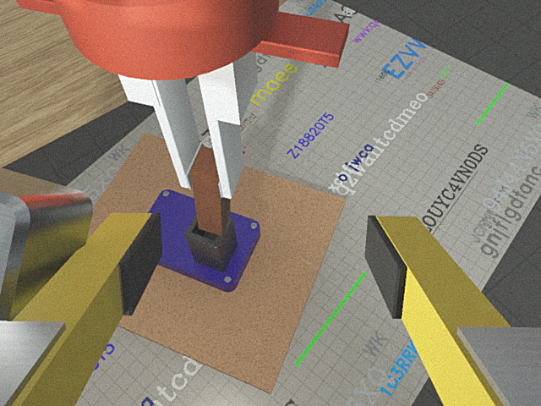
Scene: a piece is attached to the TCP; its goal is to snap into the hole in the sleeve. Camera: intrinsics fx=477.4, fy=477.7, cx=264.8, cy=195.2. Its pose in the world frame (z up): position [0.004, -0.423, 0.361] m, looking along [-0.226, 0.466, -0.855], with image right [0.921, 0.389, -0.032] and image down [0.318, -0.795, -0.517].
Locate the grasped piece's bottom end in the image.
[214, 221]
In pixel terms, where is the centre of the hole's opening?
[208, 225]
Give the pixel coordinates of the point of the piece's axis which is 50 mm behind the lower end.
[211, 184]
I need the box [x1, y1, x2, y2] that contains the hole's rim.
[191, 211, 225, 241]
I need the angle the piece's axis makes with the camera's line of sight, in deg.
26°
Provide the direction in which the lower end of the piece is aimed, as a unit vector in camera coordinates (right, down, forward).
[-0.06, 0.48, 0.87]
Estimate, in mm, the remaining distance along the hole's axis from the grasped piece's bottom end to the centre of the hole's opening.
11.3 mm
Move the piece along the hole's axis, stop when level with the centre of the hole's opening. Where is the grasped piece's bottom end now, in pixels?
[216, 229]
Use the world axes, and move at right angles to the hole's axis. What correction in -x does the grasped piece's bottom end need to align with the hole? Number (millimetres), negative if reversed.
+6.3
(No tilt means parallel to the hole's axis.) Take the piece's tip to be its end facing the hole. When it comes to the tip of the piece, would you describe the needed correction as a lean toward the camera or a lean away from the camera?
Toward
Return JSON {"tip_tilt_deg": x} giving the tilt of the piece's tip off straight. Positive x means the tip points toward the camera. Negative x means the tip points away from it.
{"tip_tilt_deg": -4}
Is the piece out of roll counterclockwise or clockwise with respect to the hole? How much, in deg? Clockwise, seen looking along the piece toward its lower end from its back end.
Counterclockwise, 6°
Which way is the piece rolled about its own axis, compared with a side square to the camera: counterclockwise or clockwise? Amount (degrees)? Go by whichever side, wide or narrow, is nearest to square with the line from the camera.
Clockwise, 24°
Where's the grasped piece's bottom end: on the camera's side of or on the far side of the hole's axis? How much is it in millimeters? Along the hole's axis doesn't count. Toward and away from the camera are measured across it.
Camera's side, 4.3 mm
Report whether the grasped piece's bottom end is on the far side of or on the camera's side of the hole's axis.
Camera's side
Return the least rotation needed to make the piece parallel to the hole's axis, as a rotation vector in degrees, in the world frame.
[0, -6, 0]
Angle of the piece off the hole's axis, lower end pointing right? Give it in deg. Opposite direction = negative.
-5
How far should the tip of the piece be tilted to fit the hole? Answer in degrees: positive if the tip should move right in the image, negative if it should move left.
+5°
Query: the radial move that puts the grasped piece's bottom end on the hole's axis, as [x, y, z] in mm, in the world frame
[-6.3, 0.3, 0.0]
